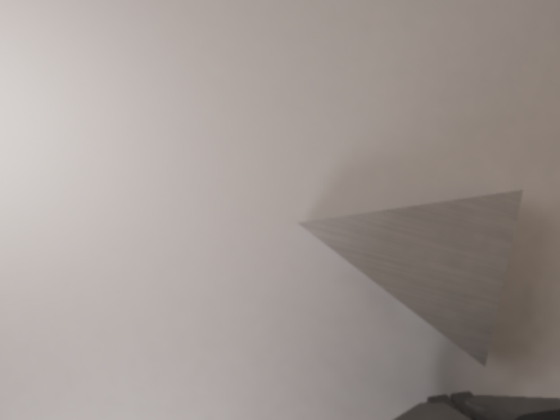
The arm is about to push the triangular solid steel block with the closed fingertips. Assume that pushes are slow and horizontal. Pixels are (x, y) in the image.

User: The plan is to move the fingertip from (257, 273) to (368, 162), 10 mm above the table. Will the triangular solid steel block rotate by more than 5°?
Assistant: Yes.
